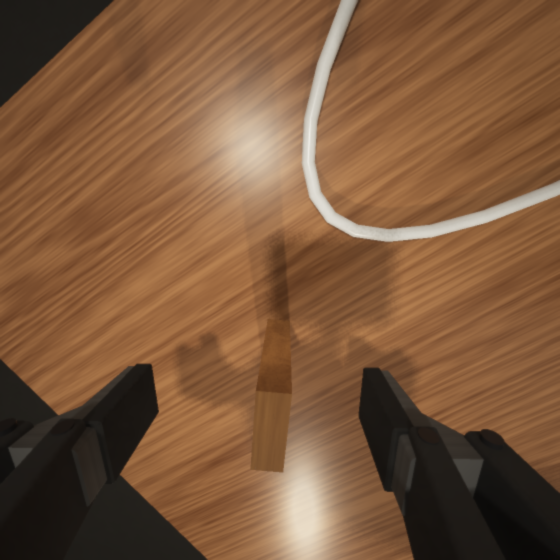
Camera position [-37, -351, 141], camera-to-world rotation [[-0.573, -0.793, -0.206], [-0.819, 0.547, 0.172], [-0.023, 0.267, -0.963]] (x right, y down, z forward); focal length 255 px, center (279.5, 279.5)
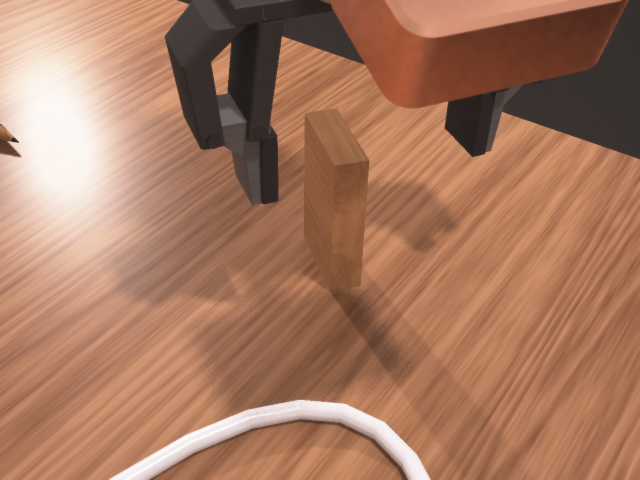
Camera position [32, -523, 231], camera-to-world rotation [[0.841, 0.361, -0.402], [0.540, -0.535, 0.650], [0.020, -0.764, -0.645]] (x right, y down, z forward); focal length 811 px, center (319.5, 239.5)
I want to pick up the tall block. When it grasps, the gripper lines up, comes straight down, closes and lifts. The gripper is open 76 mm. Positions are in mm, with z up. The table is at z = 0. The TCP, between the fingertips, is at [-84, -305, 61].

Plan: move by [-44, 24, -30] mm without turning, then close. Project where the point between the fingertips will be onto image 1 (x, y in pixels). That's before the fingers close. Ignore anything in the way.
[275, 431]

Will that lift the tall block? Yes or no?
No

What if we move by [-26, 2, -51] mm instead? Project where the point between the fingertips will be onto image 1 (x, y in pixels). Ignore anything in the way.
[290, 362]

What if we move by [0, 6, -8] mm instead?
[247, 383]
